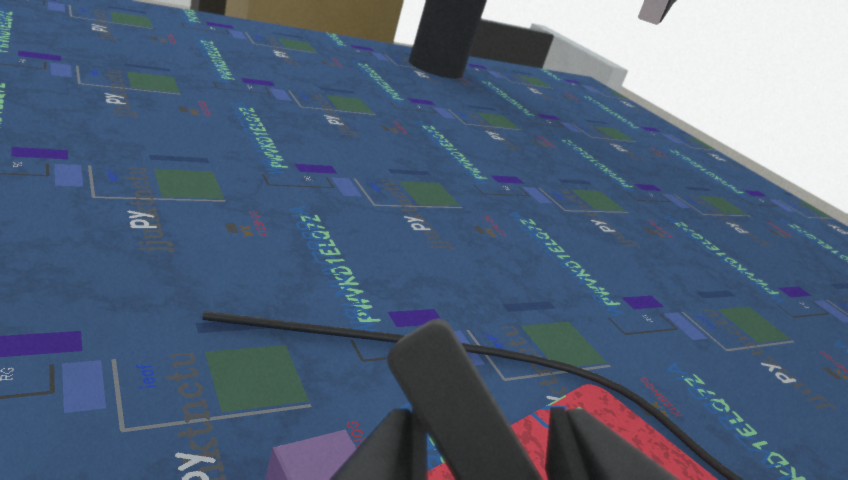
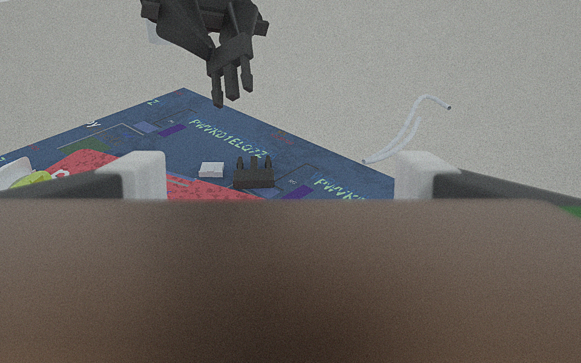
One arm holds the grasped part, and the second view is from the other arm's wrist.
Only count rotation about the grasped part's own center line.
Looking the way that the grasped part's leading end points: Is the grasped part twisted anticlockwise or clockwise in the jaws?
anticlockwise
